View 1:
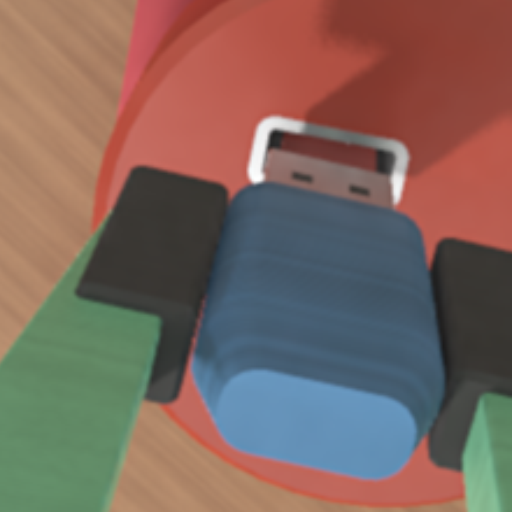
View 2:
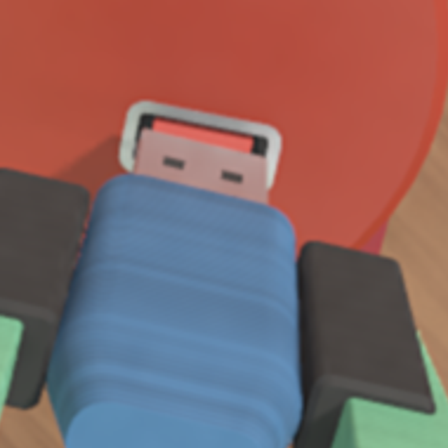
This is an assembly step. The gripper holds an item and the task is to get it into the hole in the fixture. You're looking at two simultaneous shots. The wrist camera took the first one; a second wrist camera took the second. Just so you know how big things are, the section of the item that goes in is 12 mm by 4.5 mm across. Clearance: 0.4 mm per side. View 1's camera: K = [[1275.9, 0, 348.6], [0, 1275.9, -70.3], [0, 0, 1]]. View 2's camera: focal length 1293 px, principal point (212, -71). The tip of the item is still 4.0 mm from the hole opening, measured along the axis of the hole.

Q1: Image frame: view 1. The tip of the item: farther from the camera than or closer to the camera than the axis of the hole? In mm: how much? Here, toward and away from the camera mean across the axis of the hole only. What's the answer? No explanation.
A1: Farther, 0.3 mm
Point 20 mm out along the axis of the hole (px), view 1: (321, 259)
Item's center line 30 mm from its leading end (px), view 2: (178, 353)
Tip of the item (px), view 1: (325, 183)
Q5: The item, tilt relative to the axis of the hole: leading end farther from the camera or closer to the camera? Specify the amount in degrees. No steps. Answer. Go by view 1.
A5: Farther, 2°
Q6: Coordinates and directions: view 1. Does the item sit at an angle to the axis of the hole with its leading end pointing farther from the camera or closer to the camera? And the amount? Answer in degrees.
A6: Farther, 2°
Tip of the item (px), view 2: (200, 163)
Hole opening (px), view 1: (328, 164)
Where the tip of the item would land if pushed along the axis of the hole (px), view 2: (201, 146)
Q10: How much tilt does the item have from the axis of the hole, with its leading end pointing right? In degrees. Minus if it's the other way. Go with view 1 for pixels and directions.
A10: -1
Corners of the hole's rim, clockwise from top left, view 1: (269, 126), (397, 152), (386, 201), (259, 176)
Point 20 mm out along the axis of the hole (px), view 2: (191, 248)
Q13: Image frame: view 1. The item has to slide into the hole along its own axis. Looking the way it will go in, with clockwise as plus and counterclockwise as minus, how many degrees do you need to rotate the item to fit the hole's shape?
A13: -2°
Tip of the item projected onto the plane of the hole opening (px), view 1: (327, 166)
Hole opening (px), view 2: (200, 149)
